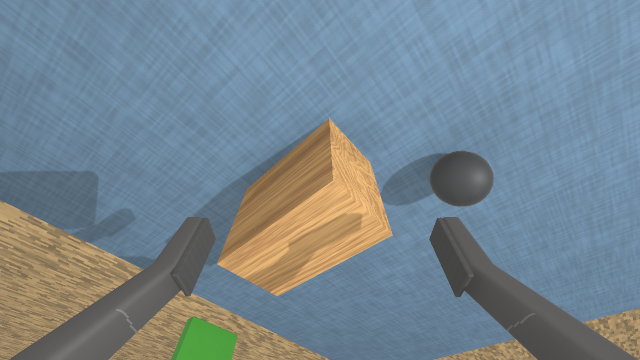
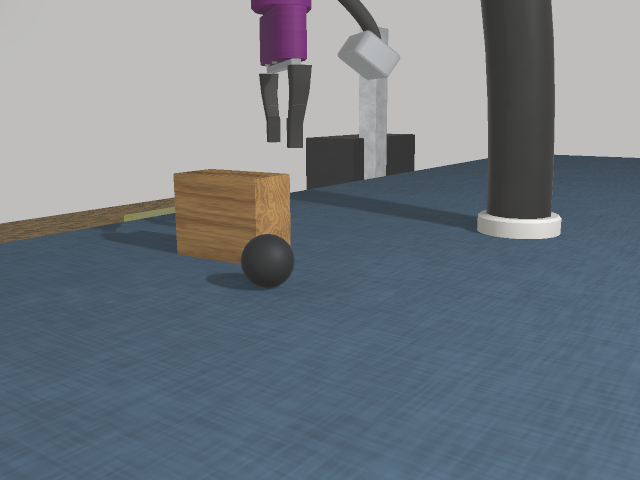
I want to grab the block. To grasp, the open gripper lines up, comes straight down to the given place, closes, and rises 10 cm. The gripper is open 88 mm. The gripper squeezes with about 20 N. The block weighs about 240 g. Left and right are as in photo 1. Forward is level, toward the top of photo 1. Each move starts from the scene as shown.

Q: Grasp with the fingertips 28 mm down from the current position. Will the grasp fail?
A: Yes

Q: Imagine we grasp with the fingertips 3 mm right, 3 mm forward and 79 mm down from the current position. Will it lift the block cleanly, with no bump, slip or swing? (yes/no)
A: no

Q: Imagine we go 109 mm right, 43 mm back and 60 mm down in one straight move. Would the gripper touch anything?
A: Yes

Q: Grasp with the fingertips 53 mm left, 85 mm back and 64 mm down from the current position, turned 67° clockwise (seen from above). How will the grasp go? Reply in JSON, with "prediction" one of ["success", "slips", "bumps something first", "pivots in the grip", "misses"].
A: {"prediction": "slips"}

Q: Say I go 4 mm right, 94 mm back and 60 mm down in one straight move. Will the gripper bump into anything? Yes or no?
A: Yes

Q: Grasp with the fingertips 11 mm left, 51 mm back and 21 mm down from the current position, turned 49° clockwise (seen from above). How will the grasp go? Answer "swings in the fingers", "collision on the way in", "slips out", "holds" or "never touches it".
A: never touches it

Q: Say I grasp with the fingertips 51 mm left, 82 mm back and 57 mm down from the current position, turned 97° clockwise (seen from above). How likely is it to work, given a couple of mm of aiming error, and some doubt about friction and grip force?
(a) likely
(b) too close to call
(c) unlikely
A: c

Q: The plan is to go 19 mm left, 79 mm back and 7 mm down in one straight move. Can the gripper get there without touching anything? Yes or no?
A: Yes

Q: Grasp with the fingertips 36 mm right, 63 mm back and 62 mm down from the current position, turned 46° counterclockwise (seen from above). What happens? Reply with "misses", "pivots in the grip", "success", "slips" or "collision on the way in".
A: misses

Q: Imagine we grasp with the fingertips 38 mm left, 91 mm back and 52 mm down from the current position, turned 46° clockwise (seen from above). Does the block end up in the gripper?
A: Yes.
